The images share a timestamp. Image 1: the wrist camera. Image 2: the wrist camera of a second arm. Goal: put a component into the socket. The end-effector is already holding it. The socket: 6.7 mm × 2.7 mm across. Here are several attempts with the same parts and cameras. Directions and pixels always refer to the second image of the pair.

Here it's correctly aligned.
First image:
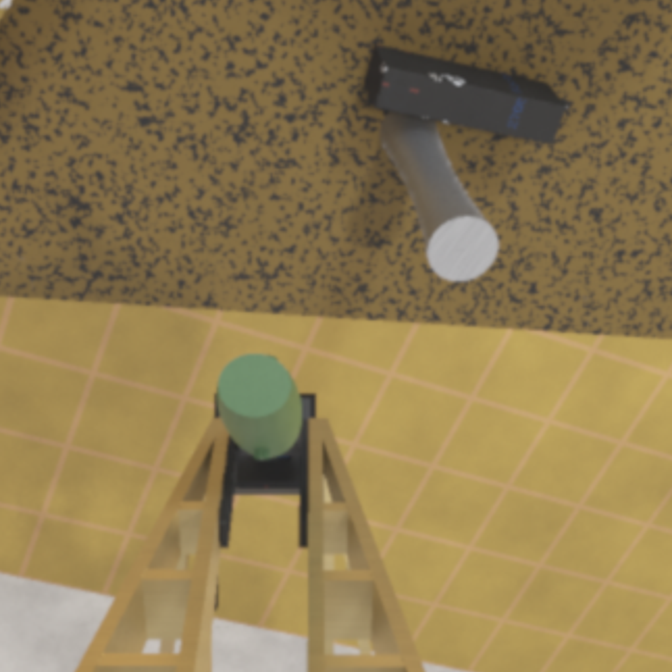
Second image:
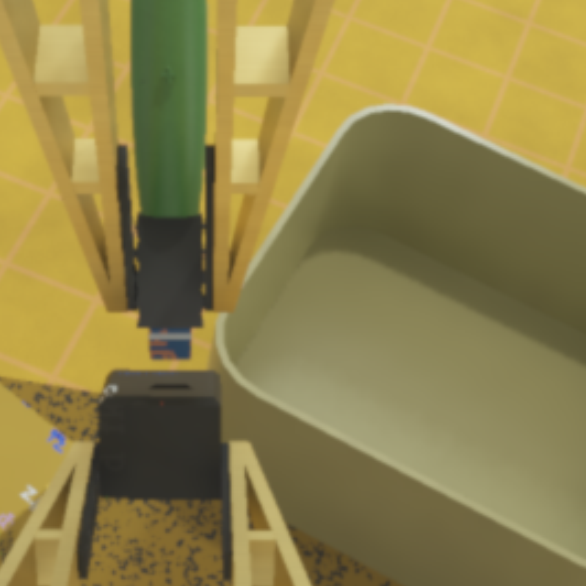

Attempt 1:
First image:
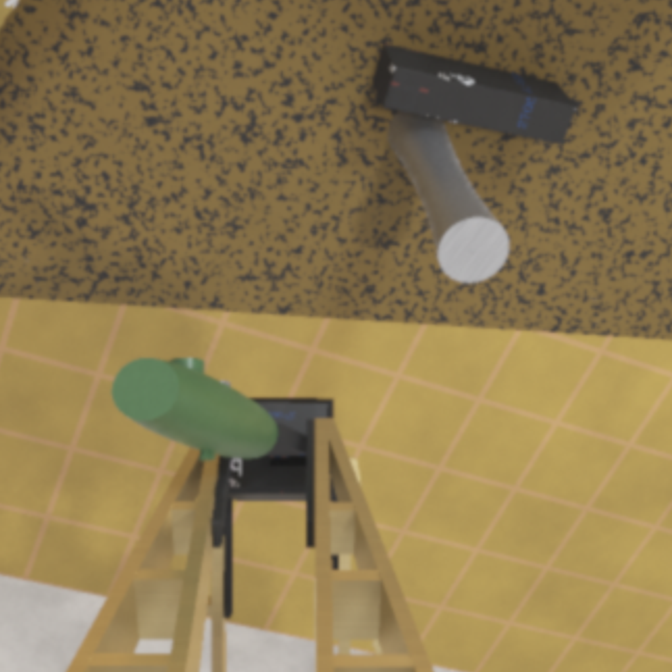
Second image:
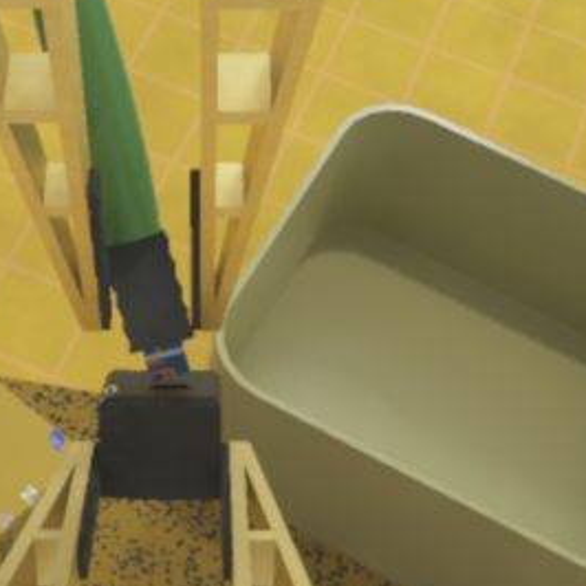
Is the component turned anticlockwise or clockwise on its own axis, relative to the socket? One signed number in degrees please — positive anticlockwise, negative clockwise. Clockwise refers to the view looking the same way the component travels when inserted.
0

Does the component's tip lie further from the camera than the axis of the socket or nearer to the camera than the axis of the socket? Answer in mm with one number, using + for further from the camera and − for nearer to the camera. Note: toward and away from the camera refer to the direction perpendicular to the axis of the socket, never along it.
1.3
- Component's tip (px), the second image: x=170, y=374
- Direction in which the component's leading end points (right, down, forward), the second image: [0.25, 0.92, 0.32]
